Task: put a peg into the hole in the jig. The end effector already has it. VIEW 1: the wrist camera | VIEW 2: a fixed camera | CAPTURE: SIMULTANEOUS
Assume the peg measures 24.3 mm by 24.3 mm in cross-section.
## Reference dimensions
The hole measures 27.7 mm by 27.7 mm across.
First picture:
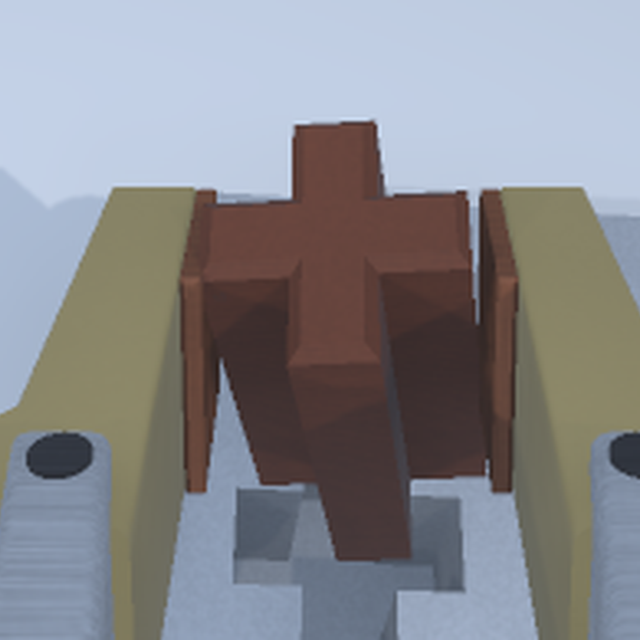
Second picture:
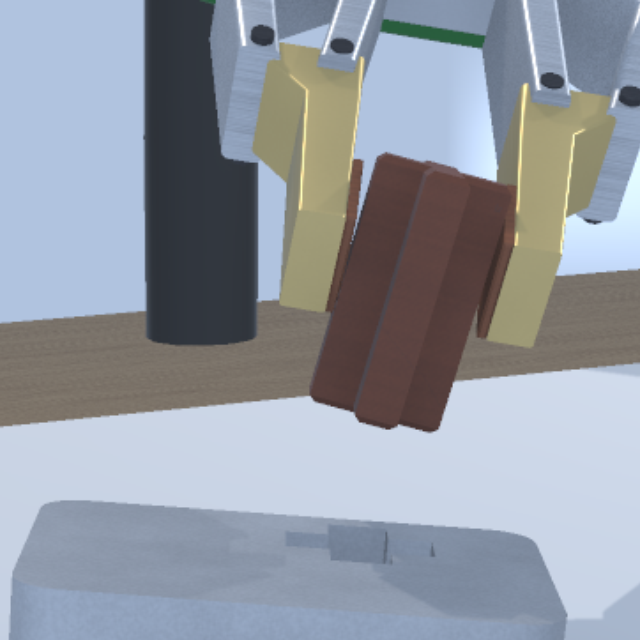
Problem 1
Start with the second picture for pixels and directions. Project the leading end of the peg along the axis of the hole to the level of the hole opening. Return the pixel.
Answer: [359, 544]
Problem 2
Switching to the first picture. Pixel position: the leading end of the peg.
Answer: [373, 450]
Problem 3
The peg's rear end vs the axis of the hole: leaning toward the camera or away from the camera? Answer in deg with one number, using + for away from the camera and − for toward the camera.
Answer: -3
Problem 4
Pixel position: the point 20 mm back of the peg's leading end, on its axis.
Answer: [357, 364]
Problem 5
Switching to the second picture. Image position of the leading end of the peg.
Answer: [371, 414]
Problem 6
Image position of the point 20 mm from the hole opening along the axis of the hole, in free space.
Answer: [369, 438]
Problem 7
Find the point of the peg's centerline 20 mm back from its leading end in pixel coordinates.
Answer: [403, 309]
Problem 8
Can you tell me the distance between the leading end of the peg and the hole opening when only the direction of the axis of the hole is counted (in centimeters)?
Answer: 2.46
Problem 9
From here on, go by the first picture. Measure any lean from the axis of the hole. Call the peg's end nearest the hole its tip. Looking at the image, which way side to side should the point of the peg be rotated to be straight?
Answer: Left
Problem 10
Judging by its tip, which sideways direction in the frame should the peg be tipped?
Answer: Left
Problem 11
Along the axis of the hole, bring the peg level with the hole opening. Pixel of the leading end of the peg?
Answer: [349, 538]
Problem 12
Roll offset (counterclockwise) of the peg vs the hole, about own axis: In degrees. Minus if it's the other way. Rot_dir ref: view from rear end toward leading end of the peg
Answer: 0
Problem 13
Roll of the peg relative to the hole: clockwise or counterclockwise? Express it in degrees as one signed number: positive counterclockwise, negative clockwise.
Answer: 0
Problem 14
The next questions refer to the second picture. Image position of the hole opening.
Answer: [359, 543]
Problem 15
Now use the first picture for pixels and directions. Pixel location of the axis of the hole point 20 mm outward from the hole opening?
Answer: [368, 469]
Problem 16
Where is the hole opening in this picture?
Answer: [349, 539]
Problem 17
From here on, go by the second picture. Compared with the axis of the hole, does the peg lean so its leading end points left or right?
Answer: left
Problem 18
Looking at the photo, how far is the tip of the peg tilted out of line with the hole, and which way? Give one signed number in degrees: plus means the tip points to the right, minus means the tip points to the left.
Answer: -11°
